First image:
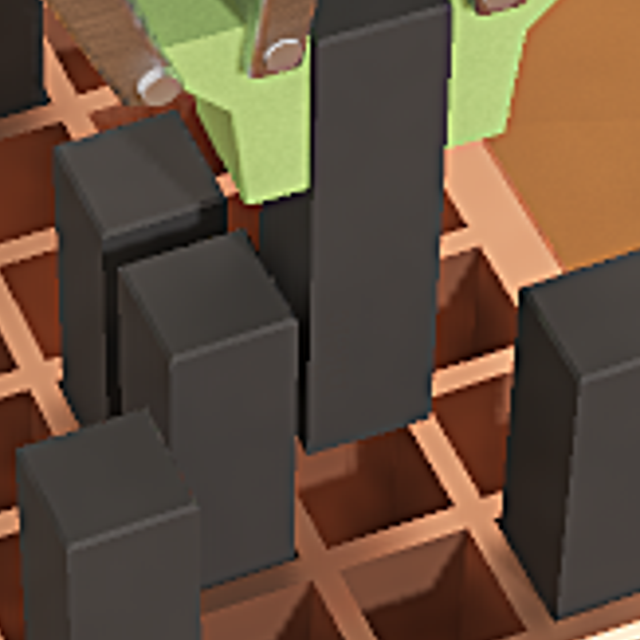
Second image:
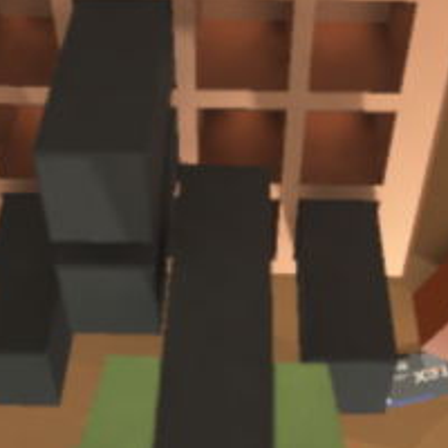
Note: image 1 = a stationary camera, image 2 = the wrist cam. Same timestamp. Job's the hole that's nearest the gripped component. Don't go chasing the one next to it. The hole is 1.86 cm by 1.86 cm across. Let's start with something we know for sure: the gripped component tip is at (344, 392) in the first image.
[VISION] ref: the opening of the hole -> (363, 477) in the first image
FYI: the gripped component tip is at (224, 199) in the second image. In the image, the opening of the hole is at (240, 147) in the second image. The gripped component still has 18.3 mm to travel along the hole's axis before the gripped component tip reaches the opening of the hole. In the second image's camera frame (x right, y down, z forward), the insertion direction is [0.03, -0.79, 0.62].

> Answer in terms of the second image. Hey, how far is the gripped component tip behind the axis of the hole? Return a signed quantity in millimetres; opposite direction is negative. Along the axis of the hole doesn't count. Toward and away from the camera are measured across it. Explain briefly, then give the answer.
The second image: tip at (224, 199), hole at (240, 147)
The first image: tip at (344, 392), hole at (363, 477)
Let g be the gap along the axis, d the offset away from the second image's camera, and s the offset to the right in the second image
s ≈ -3.0 mm
In the second image it looks 9.9 mm out along the axis: 0.57 g + 0.82 d + 0.01 s = 9.9
In the first image it looks 10.9 mm out along the axis: 0.63 g - 0.71 d + 0.32 s = 10.9
Solving: g = 18.2 mm, d = -0.5 mm
Answer: -0.5
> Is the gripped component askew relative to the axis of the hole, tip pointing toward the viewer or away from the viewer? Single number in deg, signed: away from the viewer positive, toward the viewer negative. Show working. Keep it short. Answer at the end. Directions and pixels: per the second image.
If it were straight, the gripped component would be seen about 38° from end-on
It's seen about 38° from end-on
Its rear end leans 38 - 38 = 0°
Answer: 0
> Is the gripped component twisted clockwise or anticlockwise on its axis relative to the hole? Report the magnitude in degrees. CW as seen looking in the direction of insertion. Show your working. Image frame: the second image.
Across its tip, its midline runs from (184, 197) to (264, 201)
Matched to the hole, that would run from (184, 198) to (264, 200)
So it's rolled about 2° clockwise
Answer: Clockwise, 2 degrees
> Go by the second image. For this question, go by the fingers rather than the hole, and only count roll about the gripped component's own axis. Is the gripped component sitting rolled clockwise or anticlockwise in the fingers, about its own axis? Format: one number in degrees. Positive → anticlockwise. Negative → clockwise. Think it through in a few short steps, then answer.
Across its tip, its midline runs from (184, 197) to (264, 201)
Square in the fingers, that would run from (184, 197) to (264, 201)
So it's rolled about 0°
Answer: 0
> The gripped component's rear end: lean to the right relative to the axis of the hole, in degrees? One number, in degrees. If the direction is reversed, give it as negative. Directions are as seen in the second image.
0
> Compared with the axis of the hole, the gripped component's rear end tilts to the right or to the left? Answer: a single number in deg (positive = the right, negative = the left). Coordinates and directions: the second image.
0
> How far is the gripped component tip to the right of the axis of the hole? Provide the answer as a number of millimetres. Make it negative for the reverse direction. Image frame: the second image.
-3.0
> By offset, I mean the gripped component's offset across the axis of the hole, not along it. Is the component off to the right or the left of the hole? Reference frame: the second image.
It's off to the left.
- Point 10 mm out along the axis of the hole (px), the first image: (365, 429)
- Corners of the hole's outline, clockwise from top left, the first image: (271, 448), (398, 407), (455, 506), (326, 549)
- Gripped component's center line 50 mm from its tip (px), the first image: (353, 127)
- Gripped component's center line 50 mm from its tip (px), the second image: (215, 396)
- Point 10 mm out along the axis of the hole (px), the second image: (239, 176)
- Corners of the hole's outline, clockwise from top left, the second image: (195, 107), (287, 108), (282, 184), (197, 182)
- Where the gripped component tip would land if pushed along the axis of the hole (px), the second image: (226, 144)
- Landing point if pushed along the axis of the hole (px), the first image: (341, 481)
